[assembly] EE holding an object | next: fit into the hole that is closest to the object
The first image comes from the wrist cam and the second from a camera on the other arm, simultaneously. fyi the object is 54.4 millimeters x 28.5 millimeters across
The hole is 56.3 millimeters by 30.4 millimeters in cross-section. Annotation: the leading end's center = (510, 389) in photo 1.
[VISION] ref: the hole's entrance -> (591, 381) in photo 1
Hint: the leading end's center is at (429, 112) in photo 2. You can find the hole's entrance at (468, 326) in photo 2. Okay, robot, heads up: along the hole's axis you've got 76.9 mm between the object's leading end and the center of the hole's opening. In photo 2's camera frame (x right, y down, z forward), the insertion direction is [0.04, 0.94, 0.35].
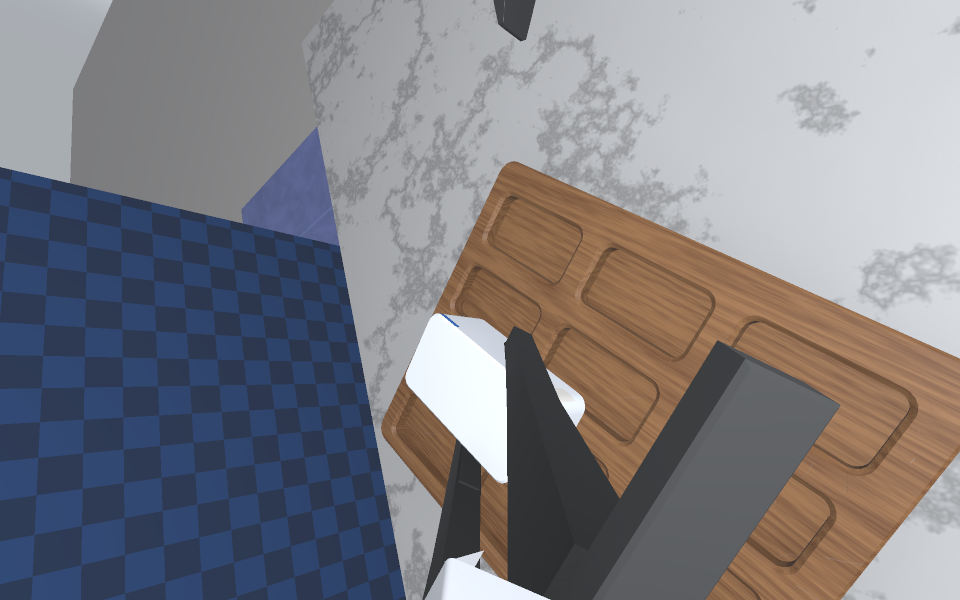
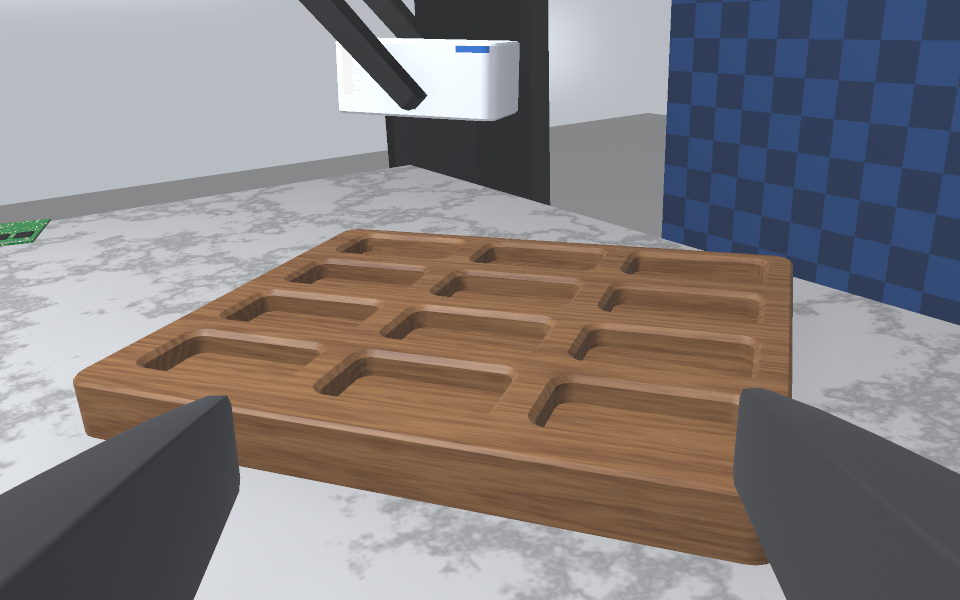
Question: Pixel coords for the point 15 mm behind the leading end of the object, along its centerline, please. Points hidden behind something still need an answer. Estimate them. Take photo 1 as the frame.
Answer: (480, 390)
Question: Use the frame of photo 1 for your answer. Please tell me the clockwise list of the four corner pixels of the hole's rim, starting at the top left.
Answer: (561, 323), (659, 389), (624, 447), (533, 375)
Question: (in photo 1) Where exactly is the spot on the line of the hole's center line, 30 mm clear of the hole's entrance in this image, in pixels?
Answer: (558, 382)
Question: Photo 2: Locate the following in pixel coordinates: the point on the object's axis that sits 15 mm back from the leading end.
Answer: (428, 64)
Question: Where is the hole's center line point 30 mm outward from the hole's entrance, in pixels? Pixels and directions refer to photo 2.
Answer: (464, 247)
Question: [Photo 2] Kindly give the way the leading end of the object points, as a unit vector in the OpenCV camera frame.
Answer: [-0.01, 0.94, 0.35]
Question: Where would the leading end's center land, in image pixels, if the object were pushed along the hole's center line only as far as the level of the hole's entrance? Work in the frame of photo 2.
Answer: (442, 328)
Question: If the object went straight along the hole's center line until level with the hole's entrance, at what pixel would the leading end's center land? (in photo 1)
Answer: (609, 385)
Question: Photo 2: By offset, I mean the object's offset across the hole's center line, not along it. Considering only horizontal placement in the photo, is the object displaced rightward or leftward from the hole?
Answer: It's displaced leftward.
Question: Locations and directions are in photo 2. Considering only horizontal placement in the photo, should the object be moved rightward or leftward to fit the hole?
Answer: It should be moved rightward.
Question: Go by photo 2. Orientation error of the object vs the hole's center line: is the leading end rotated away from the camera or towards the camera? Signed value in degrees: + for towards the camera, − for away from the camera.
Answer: 0
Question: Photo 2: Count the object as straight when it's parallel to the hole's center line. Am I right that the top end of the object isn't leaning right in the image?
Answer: No
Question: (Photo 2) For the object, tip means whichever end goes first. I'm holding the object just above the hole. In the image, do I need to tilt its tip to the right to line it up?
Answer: Yes
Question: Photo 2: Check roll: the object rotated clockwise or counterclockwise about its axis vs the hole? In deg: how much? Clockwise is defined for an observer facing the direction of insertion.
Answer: 1 degree counterclockwise
